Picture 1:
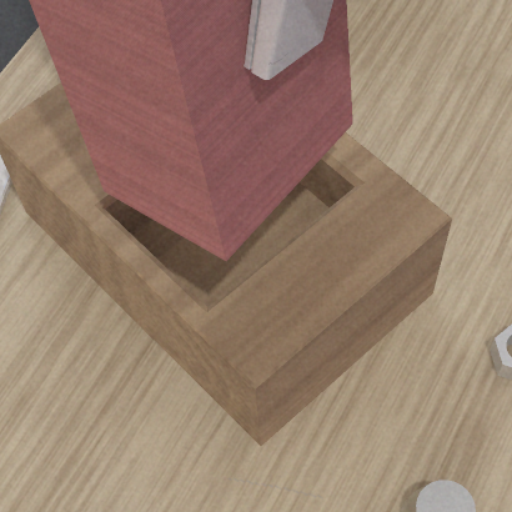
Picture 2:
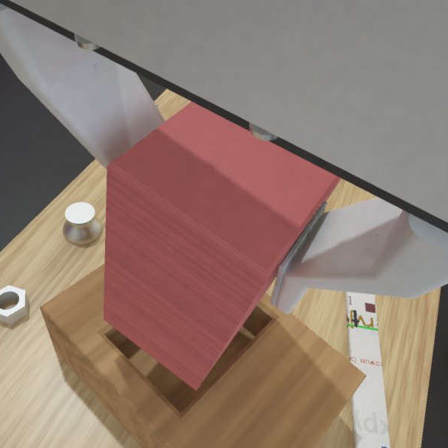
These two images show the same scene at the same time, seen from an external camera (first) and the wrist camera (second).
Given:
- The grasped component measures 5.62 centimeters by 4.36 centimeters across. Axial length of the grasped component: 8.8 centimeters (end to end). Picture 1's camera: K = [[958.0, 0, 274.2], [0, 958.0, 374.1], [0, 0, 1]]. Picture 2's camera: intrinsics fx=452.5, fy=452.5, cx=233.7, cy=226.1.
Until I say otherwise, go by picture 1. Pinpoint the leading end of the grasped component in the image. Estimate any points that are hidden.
(229, 159)
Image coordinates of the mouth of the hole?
(229, 194)
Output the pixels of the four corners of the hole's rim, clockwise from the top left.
(103, 205), (250, 95), (355, 182), (207, 303)
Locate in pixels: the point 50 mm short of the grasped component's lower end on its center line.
(197, 10)
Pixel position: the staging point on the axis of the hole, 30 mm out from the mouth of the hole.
(222, 127)
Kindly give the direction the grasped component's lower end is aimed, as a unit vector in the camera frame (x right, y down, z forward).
[0.11, 0.50, 0.86]
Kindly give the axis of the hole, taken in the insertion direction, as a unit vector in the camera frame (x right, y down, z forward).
[0.02, 0.42, 0.91]
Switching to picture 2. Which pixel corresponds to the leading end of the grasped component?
(192, 301)
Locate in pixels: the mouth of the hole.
(192, 324)
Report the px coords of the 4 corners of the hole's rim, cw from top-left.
(103, 332), (201, 256), (273, 316), (180, 411)
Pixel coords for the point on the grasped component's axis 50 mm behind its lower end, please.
(219, 234)
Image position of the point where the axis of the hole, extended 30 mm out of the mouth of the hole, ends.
(198, 287)
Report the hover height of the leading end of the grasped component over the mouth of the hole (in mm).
17.4 mm
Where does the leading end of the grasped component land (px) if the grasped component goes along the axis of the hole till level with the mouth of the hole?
(189, 322)
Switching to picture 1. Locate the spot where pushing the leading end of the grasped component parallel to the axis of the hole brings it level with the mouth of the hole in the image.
(233, 196)
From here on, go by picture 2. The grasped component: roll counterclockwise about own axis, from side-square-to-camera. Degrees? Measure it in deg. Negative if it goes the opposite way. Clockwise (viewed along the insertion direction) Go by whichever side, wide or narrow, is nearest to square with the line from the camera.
-16.8
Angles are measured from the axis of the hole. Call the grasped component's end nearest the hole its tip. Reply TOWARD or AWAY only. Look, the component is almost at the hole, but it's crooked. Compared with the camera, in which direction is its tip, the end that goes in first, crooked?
AWAY
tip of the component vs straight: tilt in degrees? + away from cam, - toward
+4.5°
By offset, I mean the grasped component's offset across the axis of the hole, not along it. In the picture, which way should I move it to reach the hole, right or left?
right
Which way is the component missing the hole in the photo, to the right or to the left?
It's missing it to the left.
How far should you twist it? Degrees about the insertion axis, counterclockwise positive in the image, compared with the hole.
-9.4
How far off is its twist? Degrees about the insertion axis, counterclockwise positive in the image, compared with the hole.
+9.4
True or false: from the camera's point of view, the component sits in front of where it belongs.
False
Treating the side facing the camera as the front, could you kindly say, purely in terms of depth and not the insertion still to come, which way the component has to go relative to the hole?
Toward the front
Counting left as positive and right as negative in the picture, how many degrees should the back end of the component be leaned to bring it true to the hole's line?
5.8°
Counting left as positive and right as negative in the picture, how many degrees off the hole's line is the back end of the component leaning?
-5.8°
